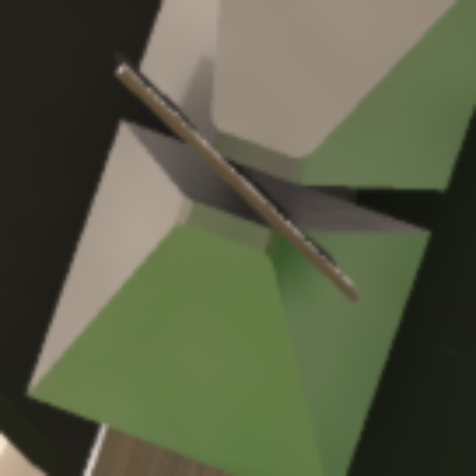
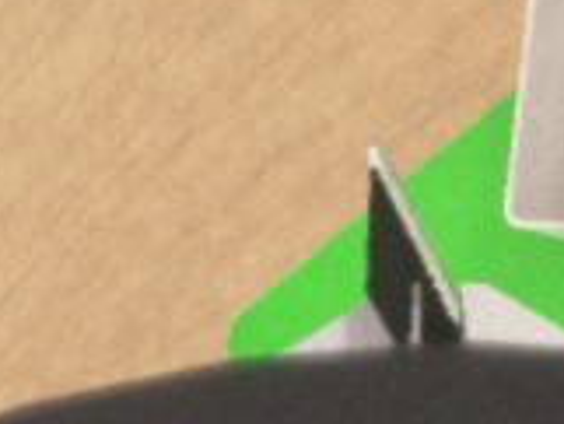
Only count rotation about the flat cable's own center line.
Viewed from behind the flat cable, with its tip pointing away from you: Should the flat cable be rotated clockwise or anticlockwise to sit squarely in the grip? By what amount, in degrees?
clockwise, 25°
